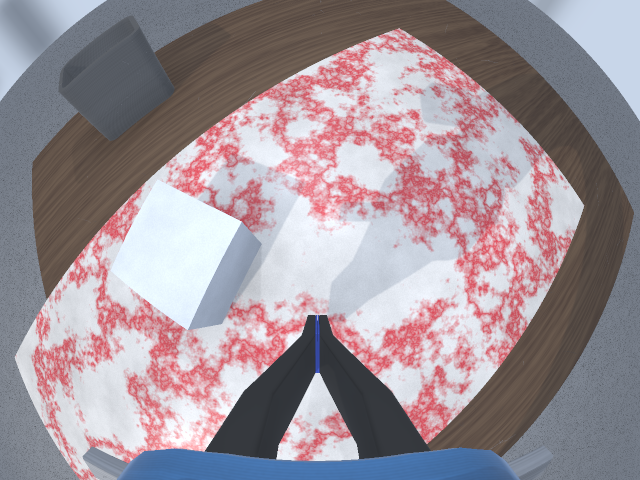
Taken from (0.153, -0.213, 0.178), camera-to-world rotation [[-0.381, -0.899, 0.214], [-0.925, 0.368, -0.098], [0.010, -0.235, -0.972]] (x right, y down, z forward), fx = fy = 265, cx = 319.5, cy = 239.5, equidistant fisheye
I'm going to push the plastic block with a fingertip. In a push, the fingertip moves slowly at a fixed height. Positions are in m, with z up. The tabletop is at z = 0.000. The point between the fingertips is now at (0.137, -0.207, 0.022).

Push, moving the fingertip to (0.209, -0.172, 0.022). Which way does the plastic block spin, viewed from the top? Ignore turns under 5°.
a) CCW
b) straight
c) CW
a

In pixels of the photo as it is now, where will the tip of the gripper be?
(222, 242)
